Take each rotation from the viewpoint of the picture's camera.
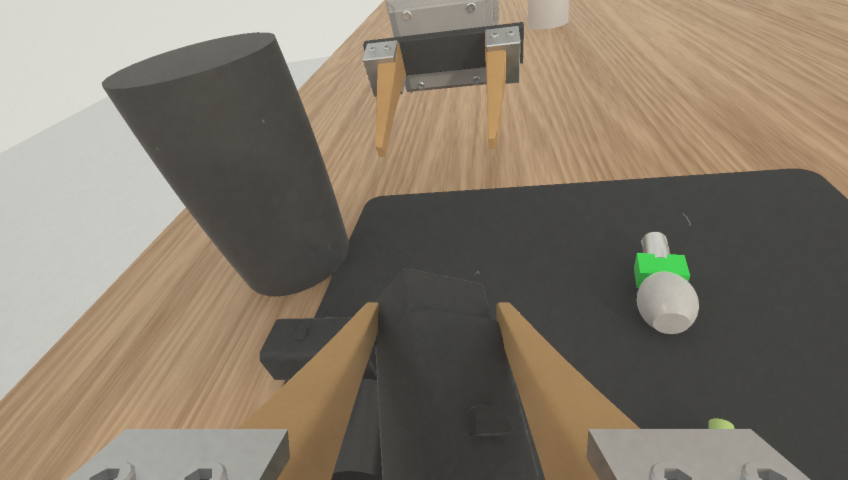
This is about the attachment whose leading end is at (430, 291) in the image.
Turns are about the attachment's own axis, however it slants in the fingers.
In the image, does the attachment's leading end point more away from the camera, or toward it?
Away
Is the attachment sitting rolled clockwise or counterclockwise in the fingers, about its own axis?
Clockwise
